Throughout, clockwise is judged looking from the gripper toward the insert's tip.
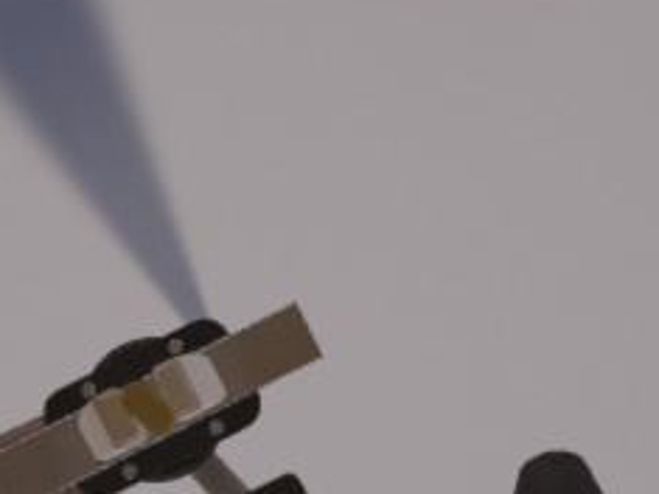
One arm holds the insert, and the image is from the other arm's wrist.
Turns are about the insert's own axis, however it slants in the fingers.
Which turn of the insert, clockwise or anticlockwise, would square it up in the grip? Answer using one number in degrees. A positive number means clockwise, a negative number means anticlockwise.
-19

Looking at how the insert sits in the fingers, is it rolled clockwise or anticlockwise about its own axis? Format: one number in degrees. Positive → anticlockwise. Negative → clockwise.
-19
